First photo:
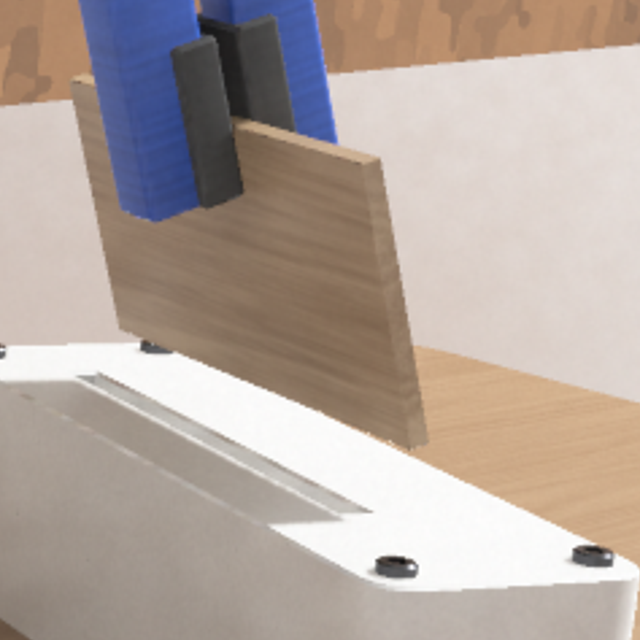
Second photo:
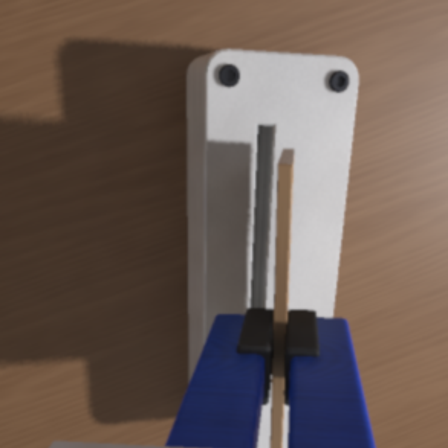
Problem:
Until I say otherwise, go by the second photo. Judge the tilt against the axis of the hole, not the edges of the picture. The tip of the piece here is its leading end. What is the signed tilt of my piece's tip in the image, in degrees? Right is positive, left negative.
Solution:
18°
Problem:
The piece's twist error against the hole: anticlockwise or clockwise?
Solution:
The twist error is anticlockwise.
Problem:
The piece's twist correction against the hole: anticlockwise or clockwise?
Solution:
The twist correction is clockwise.
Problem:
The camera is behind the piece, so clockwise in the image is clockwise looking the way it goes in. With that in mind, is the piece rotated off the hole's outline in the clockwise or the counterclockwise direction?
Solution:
It's rotated off in the counterclockwise direction.
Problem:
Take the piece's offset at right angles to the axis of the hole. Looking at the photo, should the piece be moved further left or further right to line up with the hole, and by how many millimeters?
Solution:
Further left, 5 mm
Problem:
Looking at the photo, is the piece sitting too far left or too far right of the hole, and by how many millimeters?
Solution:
Too far right, 5 mm
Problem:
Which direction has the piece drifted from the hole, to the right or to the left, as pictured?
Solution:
It has drifted to the right.
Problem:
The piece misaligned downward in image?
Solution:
Yes
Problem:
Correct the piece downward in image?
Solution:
No
